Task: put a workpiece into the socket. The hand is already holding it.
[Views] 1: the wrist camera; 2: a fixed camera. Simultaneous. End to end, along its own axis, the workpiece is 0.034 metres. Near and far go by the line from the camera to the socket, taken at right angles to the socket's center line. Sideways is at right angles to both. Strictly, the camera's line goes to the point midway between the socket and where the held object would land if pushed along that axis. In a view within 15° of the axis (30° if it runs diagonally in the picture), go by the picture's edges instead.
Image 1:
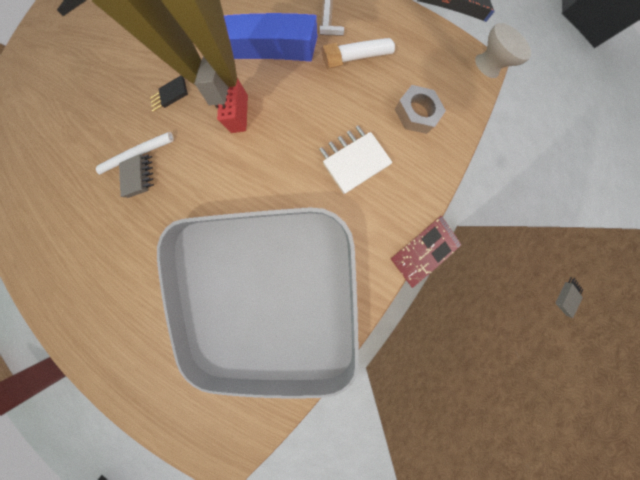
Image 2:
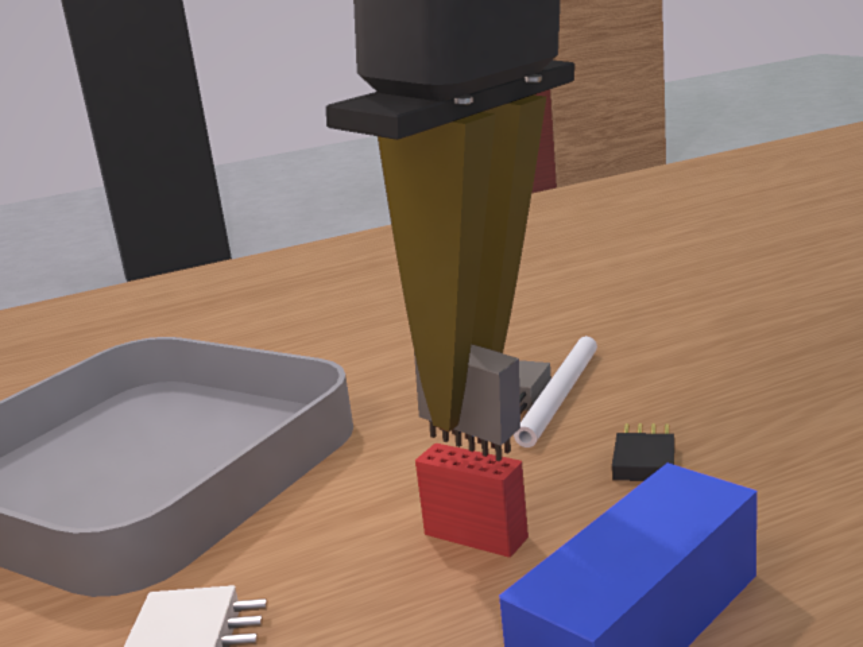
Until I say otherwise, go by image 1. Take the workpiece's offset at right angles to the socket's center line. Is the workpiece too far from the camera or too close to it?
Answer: Too far from the camera, by 1.2 mm.
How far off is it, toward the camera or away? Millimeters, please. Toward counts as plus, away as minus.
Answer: -1.2 mm
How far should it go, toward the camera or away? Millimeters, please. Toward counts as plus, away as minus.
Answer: +1.2 mm
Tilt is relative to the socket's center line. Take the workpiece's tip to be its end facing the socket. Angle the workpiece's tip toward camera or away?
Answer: away
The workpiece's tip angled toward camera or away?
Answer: toward
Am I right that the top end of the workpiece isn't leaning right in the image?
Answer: No
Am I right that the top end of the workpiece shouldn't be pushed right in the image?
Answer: Yes
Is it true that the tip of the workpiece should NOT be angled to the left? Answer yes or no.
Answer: yes
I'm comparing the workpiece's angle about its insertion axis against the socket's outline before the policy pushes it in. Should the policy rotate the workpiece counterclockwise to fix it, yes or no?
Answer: Yes.
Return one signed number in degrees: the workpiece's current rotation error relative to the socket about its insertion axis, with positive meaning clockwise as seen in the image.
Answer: 4
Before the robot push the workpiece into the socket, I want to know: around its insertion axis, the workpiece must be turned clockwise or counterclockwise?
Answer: Counterclockwise
